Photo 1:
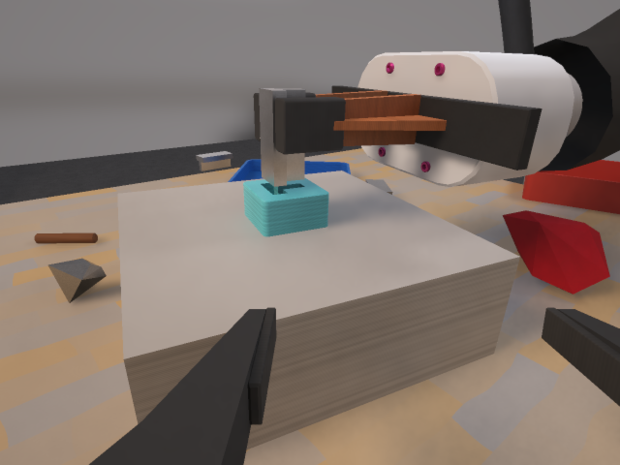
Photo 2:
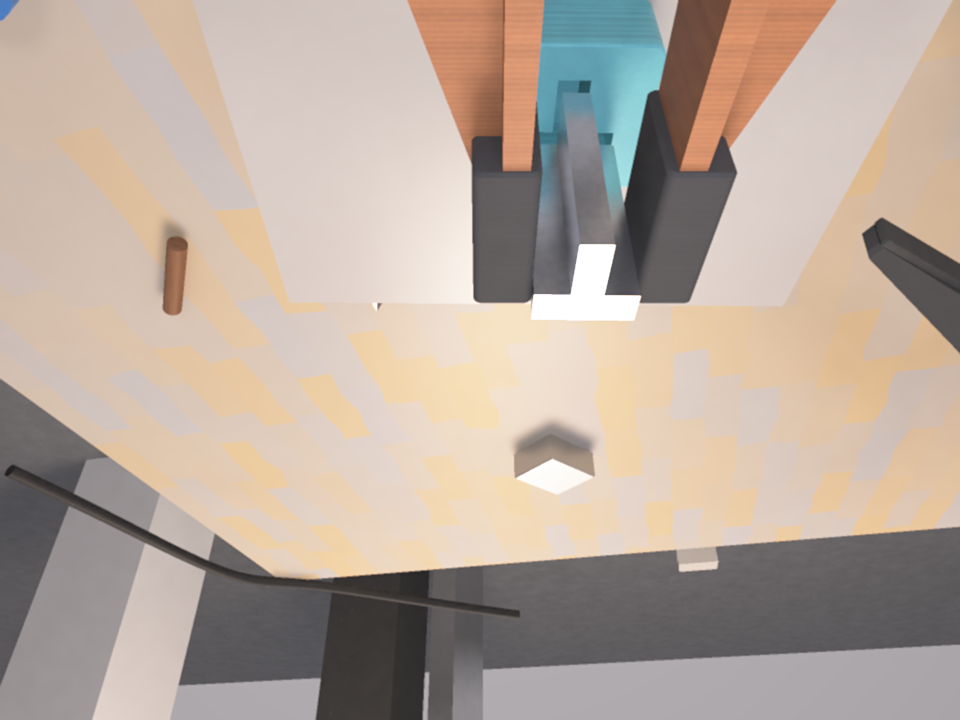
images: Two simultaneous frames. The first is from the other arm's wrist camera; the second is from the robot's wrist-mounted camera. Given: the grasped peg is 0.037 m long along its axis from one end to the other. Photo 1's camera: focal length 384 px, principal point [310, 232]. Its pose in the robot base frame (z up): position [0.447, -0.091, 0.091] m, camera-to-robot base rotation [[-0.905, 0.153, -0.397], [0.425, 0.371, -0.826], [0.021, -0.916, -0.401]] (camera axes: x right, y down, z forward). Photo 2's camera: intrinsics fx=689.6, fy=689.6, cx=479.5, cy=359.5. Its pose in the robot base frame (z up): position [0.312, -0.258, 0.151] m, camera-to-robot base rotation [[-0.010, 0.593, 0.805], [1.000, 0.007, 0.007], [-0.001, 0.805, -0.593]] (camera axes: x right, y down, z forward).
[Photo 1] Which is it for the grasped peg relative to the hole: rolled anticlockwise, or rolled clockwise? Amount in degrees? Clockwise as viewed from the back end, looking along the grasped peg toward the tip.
0°
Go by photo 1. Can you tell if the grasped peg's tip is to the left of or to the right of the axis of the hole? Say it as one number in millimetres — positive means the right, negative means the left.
0
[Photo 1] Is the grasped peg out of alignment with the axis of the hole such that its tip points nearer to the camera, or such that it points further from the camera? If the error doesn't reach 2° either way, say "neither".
neither
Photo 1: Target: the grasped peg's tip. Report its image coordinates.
[285, 179]
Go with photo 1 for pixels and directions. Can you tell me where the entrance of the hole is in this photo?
[284, 187]
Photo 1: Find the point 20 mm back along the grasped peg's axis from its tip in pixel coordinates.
[284, 132]
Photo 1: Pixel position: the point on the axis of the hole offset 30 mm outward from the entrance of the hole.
[284, 115]
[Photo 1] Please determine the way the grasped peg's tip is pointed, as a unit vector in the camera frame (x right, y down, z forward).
[-0.02, 0.92, 0.40]
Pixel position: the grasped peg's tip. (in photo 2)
[571, 133]
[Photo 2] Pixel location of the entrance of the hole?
[569, 123]
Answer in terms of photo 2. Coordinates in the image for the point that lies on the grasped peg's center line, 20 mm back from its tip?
[580, 208]
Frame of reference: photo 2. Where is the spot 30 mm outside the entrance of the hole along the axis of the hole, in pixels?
[583, 238]
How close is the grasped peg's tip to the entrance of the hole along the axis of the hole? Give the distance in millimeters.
3 mm
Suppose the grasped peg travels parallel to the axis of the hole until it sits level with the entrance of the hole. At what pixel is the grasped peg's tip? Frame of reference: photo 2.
[569, 122]
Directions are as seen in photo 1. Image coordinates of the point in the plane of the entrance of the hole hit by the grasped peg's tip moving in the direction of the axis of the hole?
[285, 187]
